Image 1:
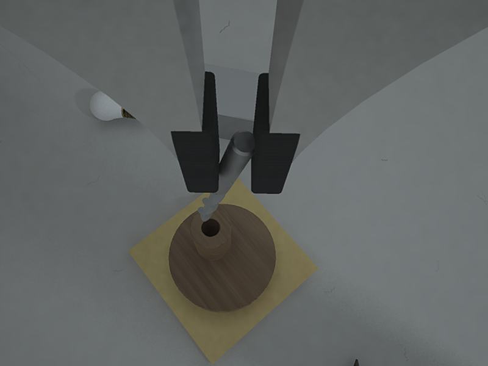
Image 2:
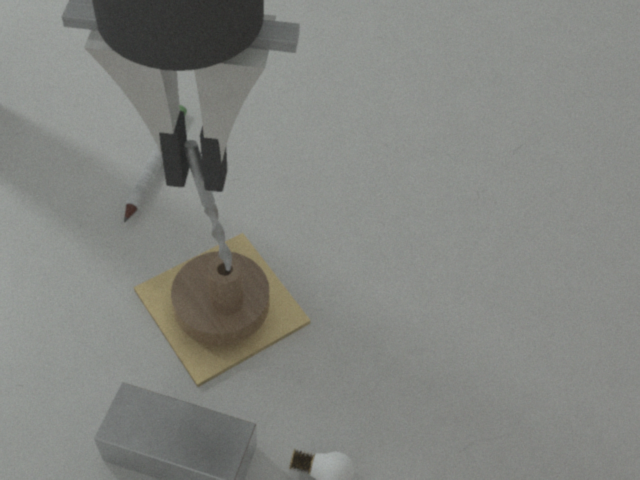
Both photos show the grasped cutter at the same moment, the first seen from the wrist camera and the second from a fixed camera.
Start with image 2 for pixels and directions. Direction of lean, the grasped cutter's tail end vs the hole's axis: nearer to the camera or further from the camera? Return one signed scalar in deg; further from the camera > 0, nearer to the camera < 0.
7
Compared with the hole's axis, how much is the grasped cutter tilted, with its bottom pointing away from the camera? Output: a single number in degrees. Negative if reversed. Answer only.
-7
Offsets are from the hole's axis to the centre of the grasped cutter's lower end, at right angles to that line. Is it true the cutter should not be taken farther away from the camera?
No
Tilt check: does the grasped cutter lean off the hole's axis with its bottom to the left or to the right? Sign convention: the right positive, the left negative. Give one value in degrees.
9
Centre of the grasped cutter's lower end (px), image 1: (203, 214)
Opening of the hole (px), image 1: (210, 227)
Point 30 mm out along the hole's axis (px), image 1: (206, 208)
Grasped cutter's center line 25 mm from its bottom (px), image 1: (210, 202)
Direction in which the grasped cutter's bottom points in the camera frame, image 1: [-0.21, 0.28, 0.94]
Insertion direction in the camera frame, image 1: [-0.03, 0.37, 0.93]
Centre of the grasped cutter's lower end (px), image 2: (228, 265)
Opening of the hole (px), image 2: (225, 268)
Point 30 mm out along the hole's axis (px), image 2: (222, 237)
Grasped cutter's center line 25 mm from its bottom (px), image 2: (218, 235)
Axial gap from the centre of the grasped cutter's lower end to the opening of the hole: 9.0 mm
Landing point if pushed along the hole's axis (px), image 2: (228, 275)
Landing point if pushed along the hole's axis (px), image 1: (204, 219)
